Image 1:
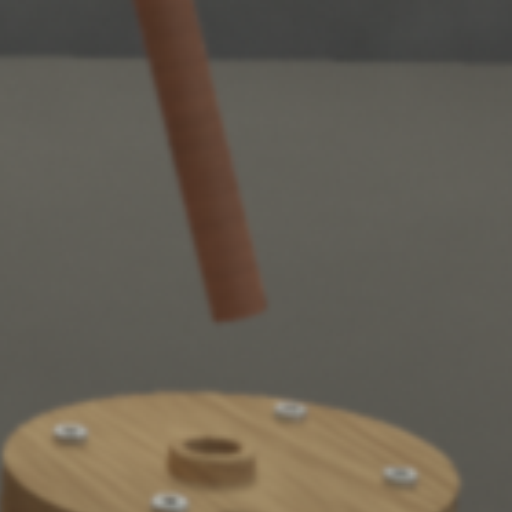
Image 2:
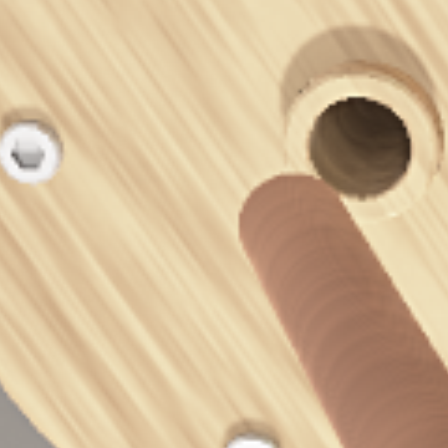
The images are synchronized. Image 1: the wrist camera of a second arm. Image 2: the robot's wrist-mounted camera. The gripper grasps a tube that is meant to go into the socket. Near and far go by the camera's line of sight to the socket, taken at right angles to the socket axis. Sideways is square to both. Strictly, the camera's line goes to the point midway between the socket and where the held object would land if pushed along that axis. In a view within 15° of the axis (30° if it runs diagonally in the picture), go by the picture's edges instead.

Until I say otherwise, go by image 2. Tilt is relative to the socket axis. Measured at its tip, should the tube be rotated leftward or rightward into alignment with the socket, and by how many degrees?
Rightward, 17°
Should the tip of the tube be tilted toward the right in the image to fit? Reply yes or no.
yes
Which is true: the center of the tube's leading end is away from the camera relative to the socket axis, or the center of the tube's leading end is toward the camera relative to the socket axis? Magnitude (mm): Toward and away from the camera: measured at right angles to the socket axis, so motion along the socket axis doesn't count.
1.9 mm away
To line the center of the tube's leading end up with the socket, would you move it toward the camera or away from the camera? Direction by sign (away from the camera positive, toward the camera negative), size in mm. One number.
-1.9
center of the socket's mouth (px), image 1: (212, 445)
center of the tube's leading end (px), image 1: (240, 313)
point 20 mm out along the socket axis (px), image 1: (225, 296)
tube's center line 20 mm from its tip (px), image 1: (203, 165)
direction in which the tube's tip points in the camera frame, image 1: [0.23, 0.97, 0.12]
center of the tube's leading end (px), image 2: (292, 225)
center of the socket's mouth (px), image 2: (359, 148)
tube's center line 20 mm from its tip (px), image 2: (346, 319)
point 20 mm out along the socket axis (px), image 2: (317, 220)
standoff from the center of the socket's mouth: 17.7 mm
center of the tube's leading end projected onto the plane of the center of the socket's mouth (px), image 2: (332, 160)
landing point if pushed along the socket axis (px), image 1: (229, 444)
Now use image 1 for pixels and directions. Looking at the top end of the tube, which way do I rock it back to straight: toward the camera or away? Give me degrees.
Toward the camera, 3°
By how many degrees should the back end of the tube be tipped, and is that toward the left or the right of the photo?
18°, toward the right.
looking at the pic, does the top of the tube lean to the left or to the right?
left
